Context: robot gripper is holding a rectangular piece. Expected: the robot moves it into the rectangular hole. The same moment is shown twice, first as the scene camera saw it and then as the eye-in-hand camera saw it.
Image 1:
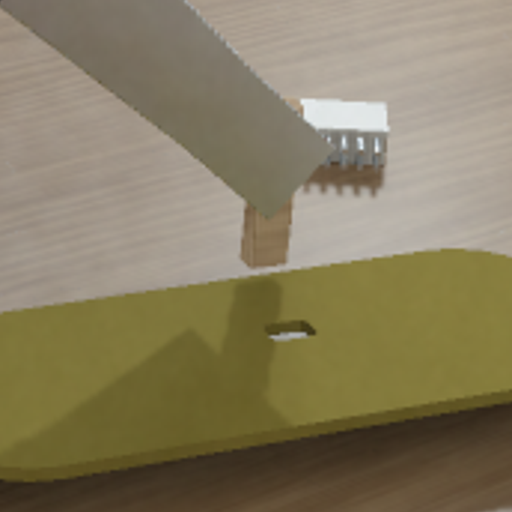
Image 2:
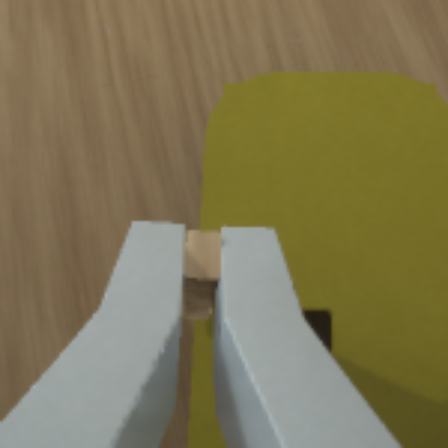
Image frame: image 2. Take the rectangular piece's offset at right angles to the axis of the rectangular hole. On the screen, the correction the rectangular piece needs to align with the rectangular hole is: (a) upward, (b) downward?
(b) downward
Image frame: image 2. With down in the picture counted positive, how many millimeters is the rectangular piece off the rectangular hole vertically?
-6 mm
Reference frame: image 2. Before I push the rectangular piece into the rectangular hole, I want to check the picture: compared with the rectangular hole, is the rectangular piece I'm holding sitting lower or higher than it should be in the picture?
higher
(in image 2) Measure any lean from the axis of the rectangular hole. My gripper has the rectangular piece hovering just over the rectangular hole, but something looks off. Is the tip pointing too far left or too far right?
Too far left.
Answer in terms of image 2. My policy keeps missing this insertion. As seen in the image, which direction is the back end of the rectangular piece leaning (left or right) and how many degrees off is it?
Right, 2 degrees
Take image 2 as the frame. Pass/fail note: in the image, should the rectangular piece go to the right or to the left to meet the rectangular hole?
To the right
